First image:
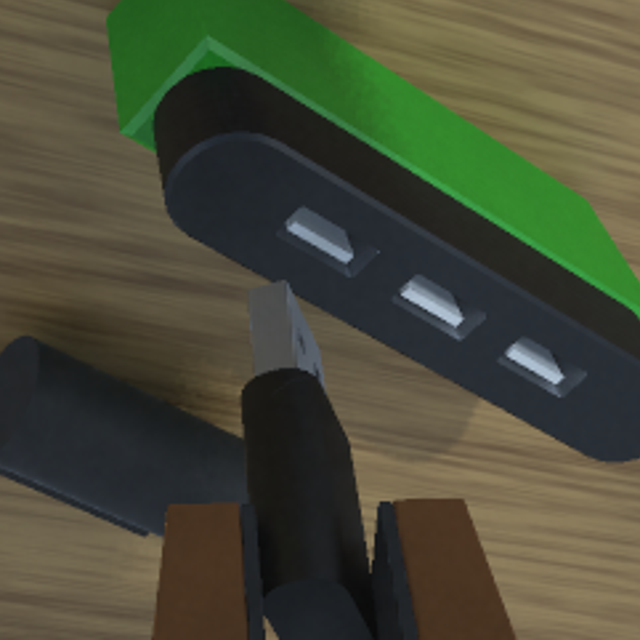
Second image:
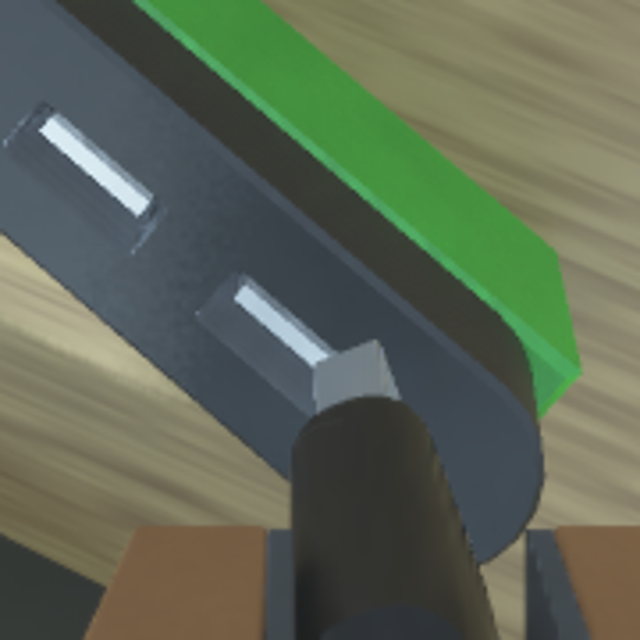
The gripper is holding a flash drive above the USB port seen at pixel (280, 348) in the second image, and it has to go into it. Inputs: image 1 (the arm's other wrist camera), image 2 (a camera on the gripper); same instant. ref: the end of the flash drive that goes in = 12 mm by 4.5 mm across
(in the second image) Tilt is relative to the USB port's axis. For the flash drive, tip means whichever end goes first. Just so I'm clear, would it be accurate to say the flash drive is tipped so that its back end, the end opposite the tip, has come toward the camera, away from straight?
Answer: Yes

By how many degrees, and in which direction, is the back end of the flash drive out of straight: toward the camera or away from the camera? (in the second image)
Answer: 4.3°, toward the camera

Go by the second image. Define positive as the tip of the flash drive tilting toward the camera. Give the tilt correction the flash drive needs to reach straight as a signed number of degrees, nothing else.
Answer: 4.3

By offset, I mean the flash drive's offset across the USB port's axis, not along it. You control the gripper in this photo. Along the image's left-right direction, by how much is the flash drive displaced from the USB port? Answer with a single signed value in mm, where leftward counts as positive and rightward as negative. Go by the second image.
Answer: -7.5 mm

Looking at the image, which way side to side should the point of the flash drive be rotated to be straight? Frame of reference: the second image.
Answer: Right

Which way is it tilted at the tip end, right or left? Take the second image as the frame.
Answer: left

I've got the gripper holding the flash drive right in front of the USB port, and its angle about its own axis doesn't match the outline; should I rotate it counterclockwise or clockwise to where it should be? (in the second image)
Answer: Rotate it 30.0° counterclockwise.

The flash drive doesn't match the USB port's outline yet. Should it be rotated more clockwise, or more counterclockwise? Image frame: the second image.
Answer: It should be rotated more counterclockwise.
